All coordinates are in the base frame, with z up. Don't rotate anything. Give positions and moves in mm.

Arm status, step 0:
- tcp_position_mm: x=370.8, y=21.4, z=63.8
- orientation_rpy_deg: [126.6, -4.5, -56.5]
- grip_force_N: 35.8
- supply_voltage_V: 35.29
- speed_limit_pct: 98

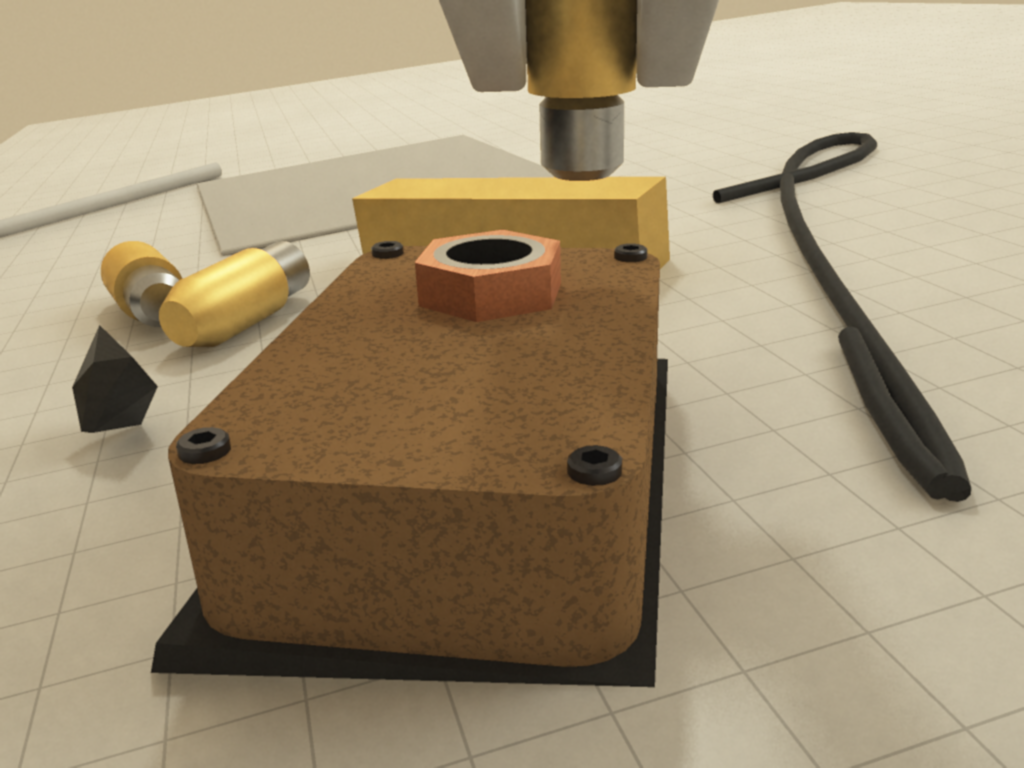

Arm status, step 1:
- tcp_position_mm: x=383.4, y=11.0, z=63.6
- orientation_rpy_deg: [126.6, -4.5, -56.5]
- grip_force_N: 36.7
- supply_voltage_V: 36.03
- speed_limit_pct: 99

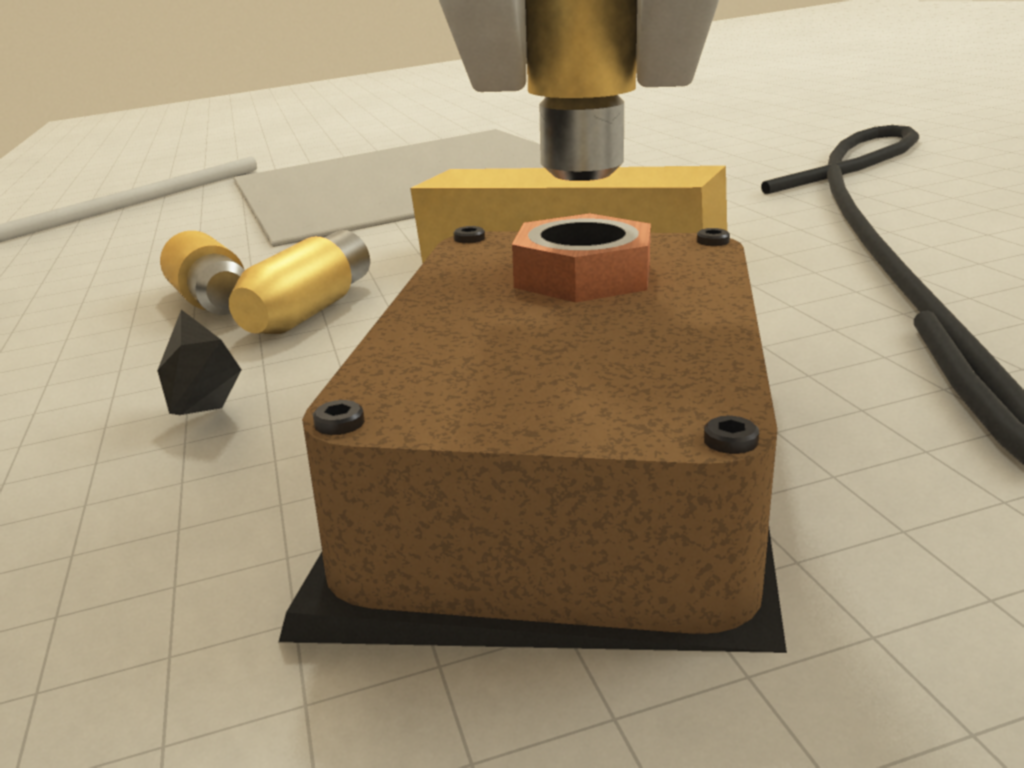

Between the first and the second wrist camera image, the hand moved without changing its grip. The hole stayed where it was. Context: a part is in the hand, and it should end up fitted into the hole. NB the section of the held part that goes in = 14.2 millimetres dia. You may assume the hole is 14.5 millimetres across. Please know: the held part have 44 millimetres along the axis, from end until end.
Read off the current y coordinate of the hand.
11.0
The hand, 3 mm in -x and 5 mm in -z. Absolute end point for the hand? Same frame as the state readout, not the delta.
x=380.4, y=11.0, z=58.6
